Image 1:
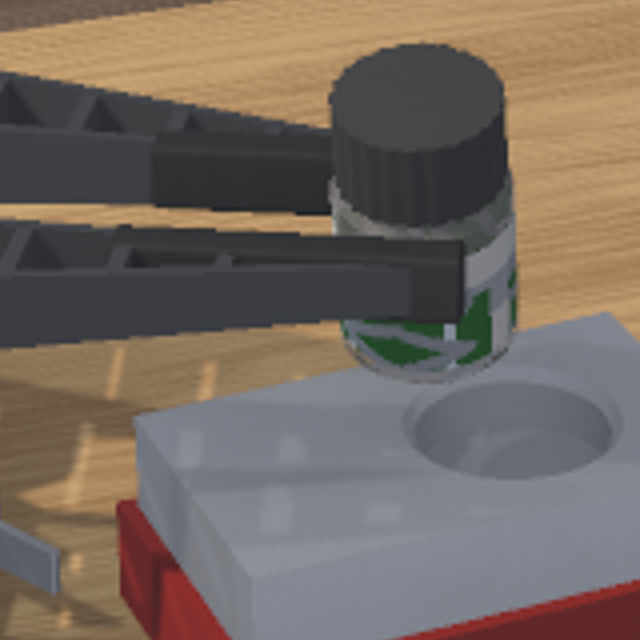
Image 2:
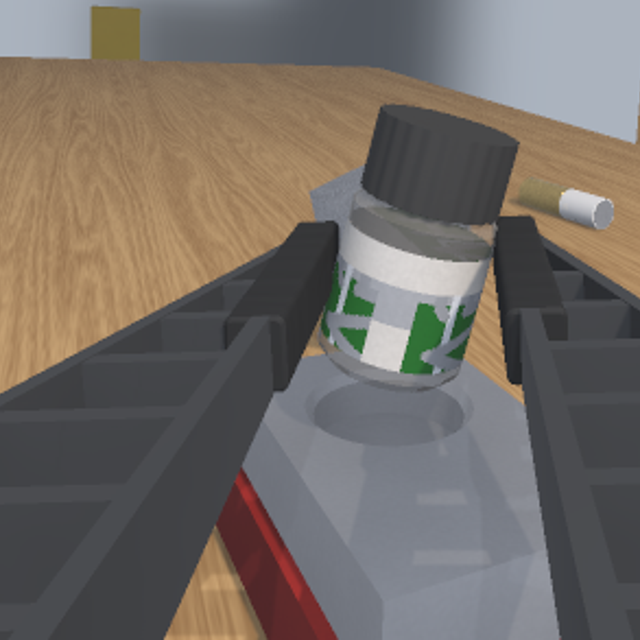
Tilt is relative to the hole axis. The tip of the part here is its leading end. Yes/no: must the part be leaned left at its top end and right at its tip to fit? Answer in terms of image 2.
yes
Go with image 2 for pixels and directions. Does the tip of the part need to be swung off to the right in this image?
Yes.
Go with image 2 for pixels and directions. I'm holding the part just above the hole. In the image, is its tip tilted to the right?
No
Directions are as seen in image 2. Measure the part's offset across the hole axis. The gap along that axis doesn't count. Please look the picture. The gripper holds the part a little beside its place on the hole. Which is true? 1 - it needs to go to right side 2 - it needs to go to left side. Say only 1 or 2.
1
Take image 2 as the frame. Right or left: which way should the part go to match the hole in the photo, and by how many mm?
Right, 1.0 mm
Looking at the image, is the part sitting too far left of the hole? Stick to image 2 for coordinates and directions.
Yes
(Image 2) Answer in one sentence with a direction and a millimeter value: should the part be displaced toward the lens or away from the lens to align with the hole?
It should be displaced 10.5 mm away from the lens.
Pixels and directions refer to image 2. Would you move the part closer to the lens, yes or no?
No
